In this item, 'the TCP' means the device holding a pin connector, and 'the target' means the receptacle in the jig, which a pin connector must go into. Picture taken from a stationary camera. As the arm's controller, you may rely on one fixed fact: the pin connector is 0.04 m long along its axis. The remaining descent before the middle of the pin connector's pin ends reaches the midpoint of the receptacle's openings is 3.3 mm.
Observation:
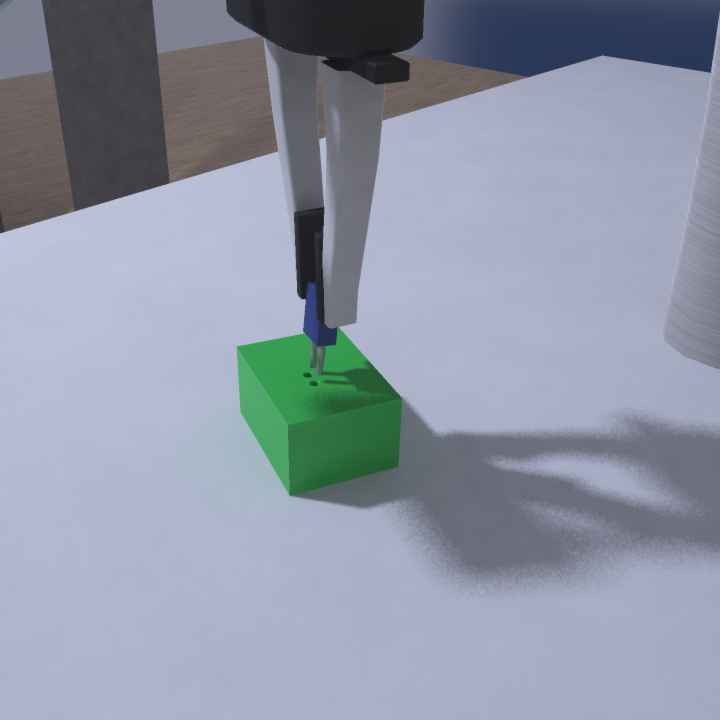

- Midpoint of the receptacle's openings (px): (311, 378)
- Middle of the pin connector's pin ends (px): (316, 370)
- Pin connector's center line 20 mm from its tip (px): (320, 329)
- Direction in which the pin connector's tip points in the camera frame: [-0.11, 0.90, 0.41]
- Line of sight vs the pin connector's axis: 65°
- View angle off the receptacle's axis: 58°
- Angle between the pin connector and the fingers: 10°
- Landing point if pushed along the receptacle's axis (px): (316, 376)
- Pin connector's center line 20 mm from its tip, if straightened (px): (316, 331)
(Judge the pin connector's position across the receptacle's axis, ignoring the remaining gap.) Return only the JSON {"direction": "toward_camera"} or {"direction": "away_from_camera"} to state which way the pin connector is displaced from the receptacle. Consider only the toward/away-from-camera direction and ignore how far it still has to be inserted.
{"direction": "away_from_camera"}
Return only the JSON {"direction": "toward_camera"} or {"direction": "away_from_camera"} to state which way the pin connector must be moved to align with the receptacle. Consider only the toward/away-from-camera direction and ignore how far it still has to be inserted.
{"direction": "toward_camera"}
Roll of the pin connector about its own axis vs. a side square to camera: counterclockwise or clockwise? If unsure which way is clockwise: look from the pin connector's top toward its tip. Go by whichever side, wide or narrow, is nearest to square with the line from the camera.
Counterclockwise
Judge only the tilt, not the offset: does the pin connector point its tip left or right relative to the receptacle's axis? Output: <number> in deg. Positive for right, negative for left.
-5
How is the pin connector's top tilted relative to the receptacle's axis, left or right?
Right
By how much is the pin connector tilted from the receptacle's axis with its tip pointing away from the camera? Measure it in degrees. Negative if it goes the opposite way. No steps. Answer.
-6
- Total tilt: 8°
